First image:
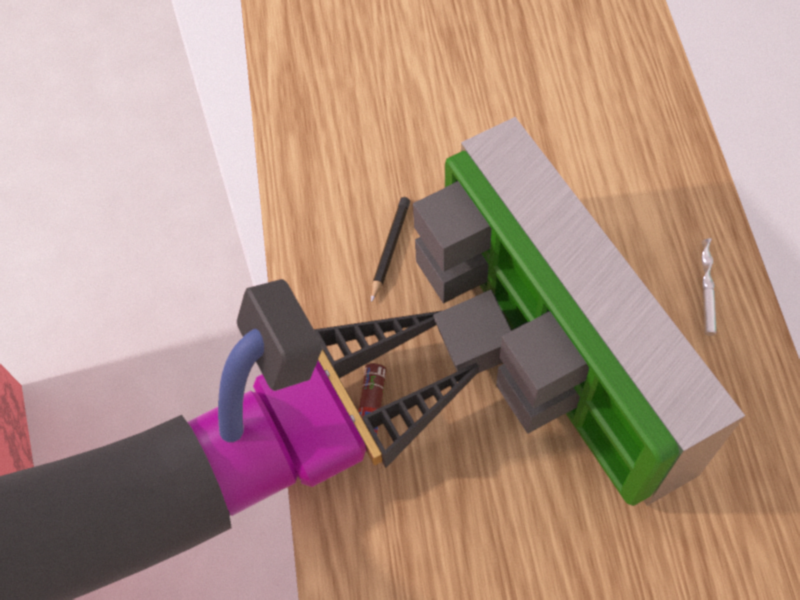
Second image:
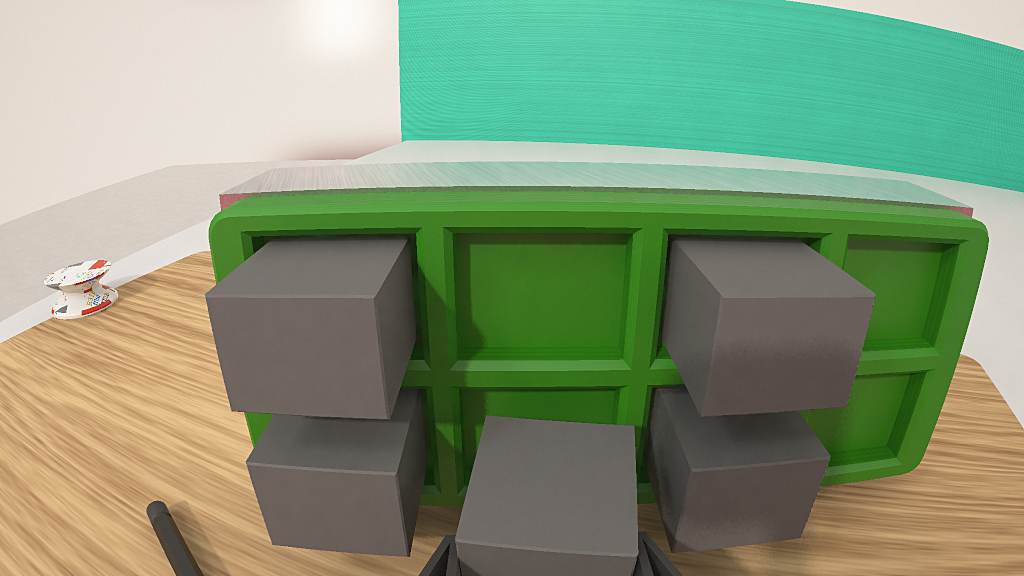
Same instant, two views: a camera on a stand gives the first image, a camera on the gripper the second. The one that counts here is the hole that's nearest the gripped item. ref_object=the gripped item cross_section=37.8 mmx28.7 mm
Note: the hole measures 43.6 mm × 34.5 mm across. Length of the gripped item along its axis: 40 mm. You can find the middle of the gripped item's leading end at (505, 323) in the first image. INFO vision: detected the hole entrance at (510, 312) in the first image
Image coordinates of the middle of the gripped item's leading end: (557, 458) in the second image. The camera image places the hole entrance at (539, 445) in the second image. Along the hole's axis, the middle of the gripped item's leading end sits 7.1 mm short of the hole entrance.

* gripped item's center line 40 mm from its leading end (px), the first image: (447, 347)
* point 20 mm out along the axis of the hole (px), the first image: (483, 326)
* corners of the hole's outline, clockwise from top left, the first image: (494, 274), (530, 327), (526, 350), (491, 299)
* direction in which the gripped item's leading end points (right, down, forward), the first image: [0.92, -0.40, 0.01]
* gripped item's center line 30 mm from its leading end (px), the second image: (548, 548)
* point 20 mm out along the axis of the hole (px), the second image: (542, 492)
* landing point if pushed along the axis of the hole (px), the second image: (556, 443)
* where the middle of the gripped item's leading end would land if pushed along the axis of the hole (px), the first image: (514, 318)

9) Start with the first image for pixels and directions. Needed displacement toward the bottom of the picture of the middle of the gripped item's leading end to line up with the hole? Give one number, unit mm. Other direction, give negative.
-4.2

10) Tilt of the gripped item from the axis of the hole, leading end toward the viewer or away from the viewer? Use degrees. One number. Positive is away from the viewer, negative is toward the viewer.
-10

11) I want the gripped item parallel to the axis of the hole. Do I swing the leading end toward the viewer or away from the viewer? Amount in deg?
away, 10°

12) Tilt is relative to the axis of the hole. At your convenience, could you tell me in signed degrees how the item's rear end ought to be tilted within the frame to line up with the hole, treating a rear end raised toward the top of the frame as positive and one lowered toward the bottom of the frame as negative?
-4°

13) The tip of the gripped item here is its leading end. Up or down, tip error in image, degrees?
Down 4°

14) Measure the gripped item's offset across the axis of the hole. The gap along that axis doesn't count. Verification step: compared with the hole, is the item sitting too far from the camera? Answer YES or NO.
NO

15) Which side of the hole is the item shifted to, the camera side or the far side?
The camera side, 2.3 mm.
